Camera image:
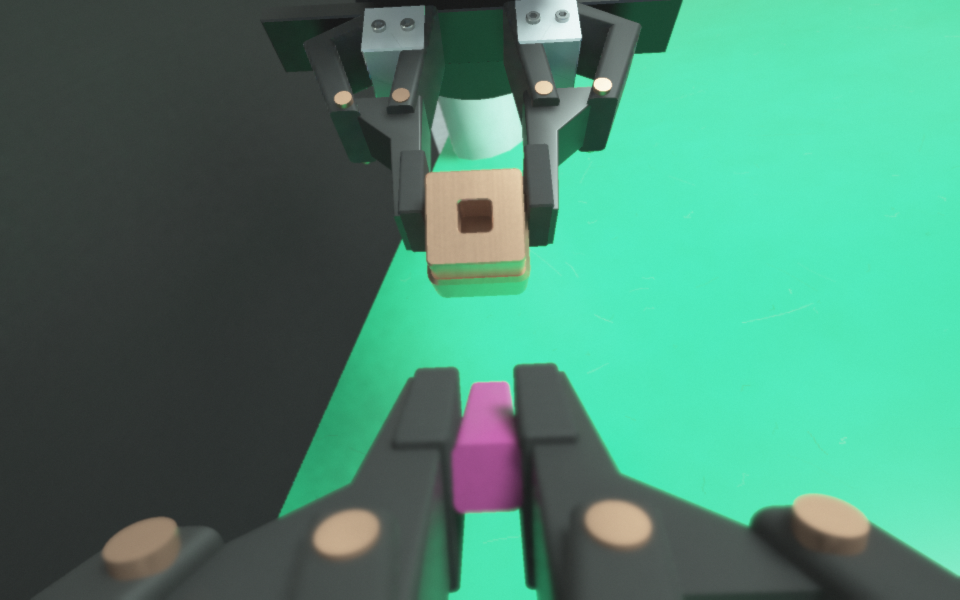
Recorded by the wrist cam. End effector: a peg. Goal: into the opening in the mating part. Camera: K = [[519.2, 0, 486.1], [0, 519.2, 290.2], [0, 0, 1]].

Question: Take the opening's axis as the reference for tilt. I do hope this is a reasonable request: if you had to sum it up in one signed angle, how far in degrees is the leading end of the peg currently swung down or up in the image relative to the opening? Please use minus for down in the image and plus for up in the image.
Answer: +11°
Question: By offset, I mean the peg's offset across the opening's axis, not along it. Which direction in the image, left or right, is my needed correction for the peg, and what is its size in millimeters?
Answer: Left, 3.6 mm
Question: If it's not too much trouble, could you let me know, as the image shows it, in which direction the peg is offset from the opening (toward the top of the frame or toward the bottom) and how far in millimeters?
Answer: Toward the bottom of the frame, 39.3 mm
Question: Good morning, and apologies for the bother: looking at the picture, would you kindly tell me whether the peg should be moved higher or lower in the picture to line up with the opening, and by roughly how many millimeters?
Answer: Higher, by 39.3 mm
